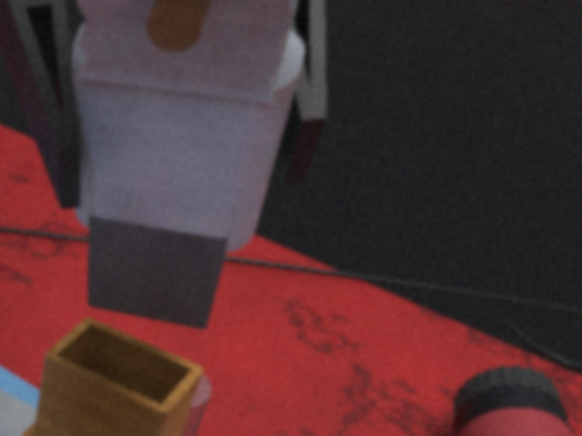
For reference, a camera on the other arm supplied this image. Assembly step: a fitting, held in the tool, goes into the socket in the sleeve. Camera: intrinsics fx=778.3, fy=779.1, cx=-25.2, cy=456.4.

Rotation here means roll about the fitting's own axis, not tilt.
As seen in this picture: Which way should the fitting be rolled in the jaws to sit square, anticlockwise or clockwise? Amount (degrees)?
21° anticlockwise
